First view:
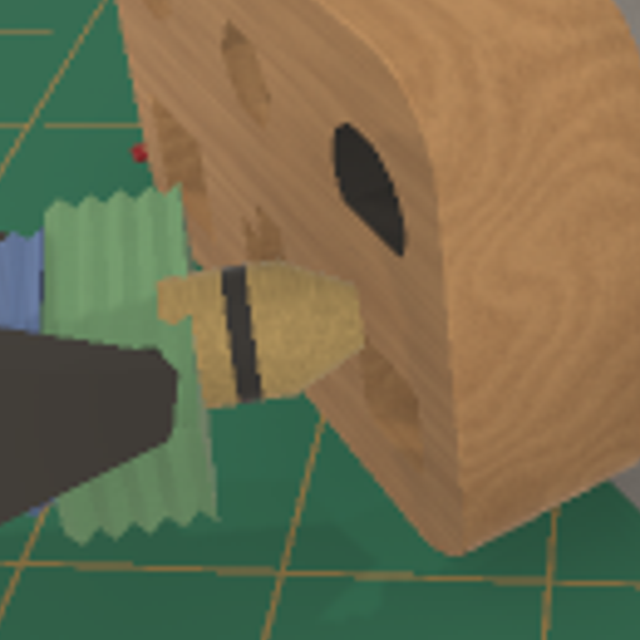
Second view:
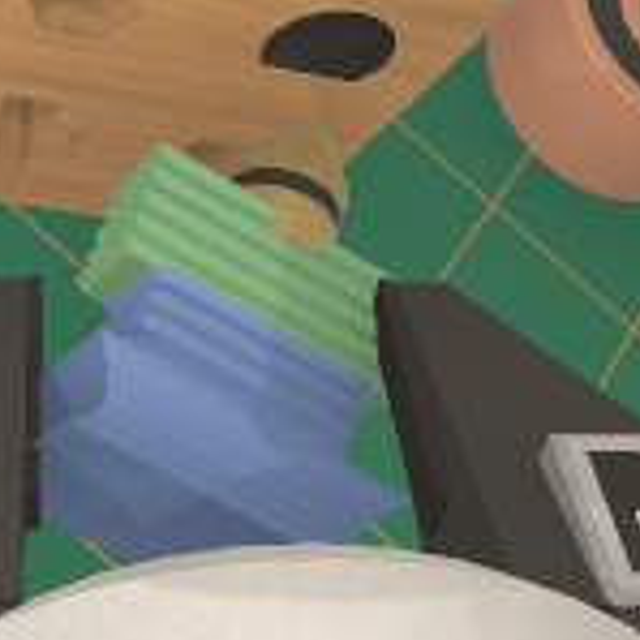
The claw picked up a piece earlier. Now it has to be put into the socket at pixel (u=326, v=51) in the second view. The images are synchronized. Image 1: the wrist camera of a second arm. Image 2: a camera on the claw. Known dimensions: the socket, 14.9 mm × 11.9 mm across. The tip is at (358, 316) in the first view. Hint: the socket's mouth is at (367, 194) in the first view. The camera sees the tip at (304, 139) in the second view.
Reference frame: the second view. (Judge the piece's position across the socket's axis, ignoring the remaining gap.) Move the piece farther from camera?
No
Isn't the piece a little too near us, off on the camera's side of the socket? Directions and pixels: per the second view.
No
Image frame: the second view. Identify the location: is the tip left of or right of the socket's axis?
left
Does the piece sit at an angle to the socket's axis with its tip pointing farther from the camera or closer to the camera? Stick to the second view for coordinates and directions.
farther
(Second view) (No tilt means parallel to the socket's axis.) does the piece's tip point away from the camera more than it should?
yes
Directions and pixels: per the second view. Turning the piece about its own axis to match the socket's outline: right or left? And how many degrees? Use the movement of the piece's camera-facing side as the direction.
left, 5°
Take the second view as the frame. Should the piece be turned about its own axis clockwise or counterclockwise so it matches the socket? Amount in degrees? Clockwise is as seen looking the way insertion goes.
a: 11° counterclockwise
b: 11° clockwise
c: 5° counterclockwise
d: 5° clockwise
c
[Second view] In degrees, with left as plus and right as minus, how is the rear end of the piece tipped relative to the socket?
+17°
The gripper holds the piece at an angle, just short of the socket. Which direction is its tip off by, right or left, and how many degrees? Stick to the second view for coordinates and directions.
Right, 17 degrees
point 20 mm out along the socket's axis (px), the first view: (181, 267)
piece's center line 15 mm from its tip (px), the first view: (208, 339)
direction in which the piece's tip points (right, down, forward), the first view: [0.97, -0.14, 0.18]
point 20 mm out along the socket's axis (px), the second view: (341, 212)
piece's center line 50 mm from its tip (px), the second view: (180, 510)
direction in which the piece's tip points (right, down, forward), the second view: [0.35, -0.82, 0.46]
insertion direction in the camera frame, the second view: [0.01, -0.93, 0.37]
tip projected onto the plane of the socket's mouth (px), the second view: (302, 110)
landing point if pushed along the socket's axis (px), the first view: (393, 301)
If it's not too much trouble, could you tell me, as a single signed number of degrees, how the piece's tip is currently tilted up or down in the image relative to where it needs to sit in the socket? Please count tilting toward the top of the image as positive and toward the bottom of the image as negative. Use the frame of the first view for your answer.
-14°
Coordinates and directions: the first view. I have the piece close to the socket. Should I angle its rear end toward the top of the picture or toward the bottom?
Bottom
